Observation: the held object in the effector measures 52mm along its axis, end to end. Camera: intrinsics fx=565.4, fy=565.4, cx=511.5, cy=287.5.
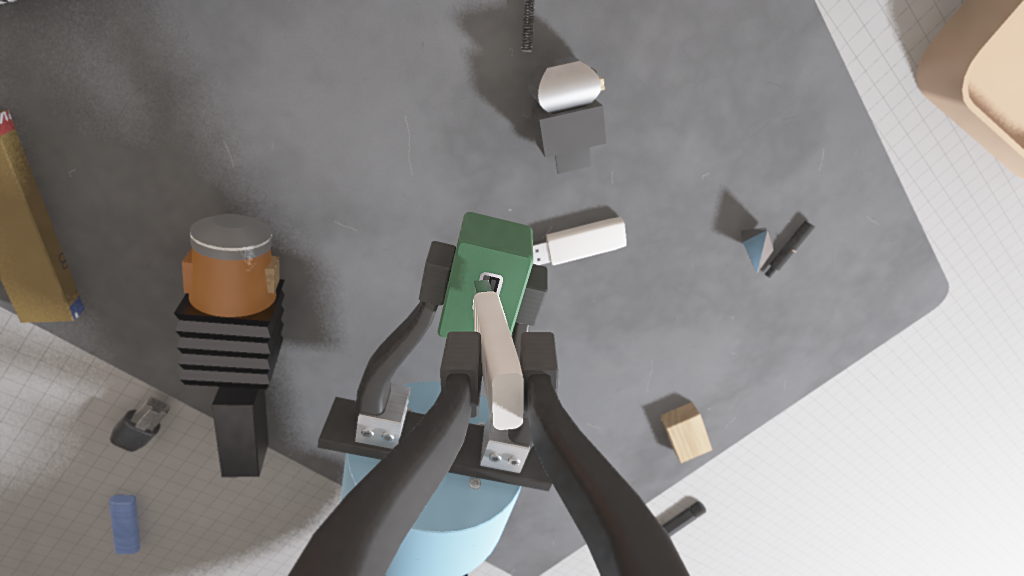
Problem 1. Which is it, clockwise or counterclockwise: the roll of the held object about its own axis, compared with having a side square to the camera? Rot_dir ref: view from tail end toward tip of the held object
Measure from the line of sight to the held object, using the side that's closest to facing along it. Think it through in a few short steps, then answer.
Across its tip, its midline runs from (474, 298) to (489, 297)
Square to the camera, that would run from (474, 299) to (488, 295)
So it's rolled about 11° clockwise
=> clockwise
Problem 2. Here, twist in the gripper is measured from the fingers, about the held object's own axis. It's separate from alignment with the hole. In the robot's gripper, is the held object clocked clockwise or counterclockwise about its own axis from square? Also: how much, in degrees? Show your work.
Across its tip, its midline runs from (474, 298) to (489, 297)
Square in the fingers, that would run from (474, 298) to (489, 297)
So it's rolled about 0°
=> 0 deg
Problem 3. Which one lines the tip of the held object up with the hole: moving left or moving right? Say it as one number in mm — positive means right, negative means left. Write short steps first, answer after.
Tip at (481, 297), hole at (487, 293)
Gap along the axis ≈ 3.3 mm
Pushed straight in, it lands at (482, 292)
Its miss has a component of 5.3 px left
Scale that way ≈ 3.22 px/mm
Offset = 5.3 / 3.22 = 1.6 mm
=> 1.6
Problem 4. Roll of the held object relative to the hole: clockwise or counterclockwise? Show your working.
Across its tip, its midline runs from (474, 298) to (489, 297)
Matched to the hole, that would run from (474, 296) to (488, 298)
So it's rolled about 14° counterclockwise
=> counterclockwise
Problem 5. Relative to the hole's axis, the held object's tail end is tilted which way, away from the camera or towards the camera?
towards
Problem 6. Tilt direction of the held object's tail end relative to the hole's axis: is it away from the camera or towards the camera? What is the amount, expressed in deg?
towards, 4 deg
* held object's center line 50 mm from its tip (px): (506, 396)
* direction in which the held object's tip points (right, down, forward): [-0.16, -0.43, 0.89]
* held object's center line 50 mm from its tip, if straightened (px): (468, 407)
